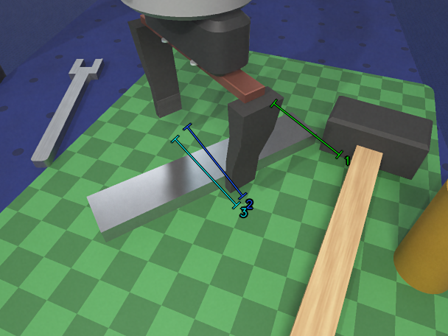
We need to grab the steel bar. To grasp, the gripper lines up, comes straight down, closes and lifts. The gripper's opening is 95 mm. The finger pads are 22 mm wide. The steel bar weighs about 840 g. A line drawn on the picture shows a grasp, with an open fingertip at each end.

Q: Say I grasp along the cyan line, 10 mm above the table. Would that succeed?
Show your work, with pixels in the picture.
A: Open fingertips: (175, 139) and (236, 205)
Way in: clear.
The fingers overlap it by 4 mm from their tips.
Width at the pads: 39 mm
Once gripped, the pads press on it about 5° from head-on.
Weight: about 840 g
Center of mass: (213, 167), 10 mm horizontally from the middle of where it's gripped
The pads can hold that.
Answer: Yes
